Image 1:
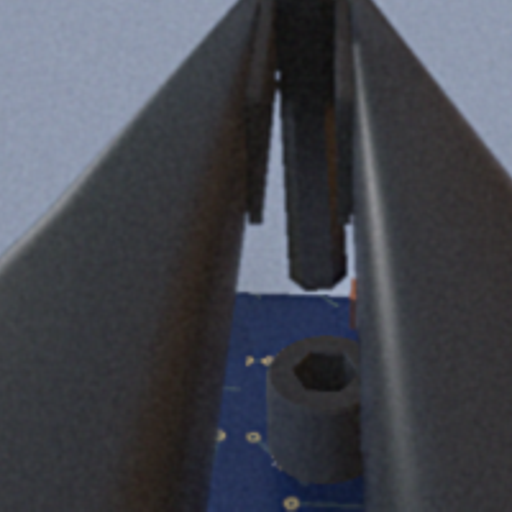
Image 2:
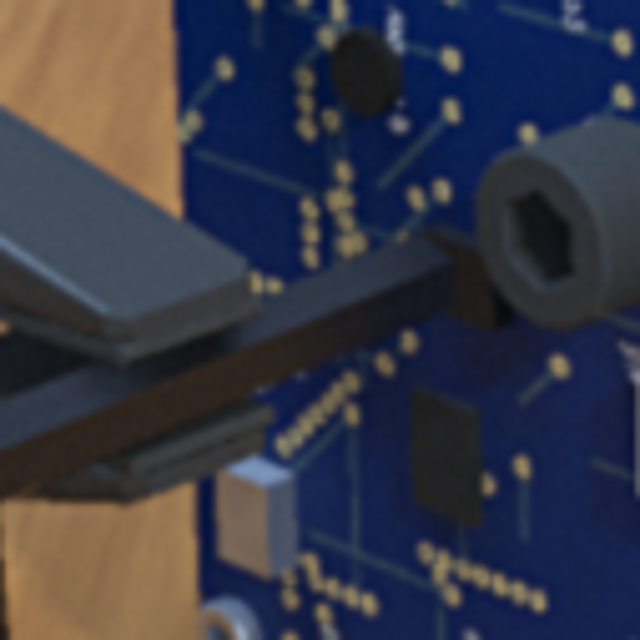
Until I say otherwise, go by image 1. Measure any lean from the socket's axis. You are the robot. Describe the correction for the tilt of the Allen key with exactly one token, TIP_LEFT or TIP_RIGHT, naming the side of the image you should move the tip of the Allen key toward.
TIP_LEFT
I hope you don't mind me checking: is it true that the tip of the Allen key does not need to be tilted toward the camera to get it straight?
Yes
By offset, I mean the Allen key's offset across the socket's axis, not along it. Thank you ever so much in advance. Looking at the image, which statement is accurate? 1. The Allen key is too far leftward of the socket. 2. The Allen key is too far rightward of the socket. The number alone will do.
1
